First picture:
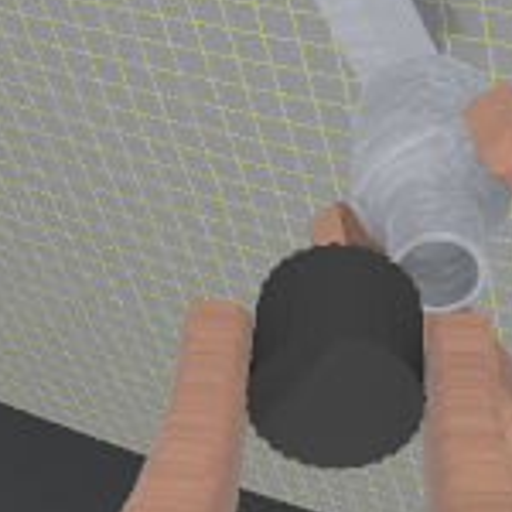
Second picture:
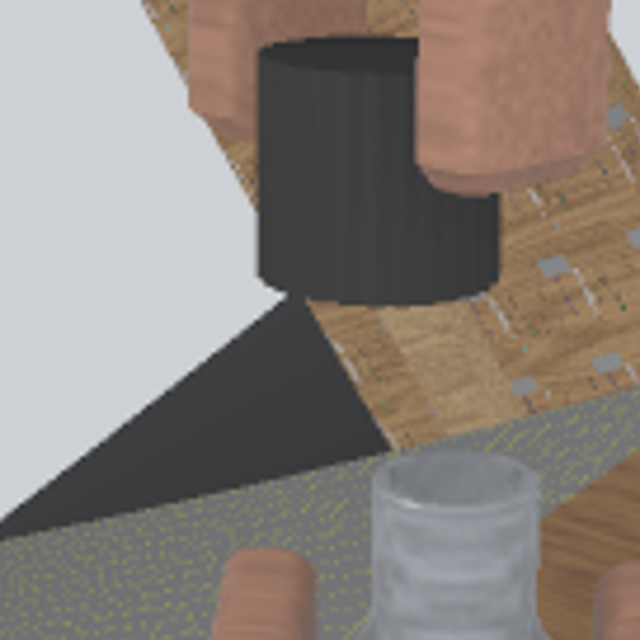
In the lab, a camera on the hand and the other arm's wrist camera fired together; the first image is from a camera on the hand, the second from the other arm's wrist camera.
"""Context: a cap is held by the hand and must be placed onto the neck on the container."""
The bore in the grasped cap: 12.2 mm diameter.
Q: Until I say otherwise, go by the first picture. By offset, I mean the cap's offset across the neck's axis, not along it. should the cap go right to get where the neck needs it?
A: yes
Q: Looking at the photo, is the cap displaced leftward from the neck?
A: Yes
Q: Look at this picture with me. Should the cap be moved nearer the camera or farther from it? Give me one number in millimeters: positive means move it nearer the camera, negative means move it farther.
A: -4 mm
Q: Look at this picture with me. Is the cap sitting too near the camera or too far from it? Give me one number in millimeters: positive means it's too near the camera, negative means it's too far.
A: +4 mm
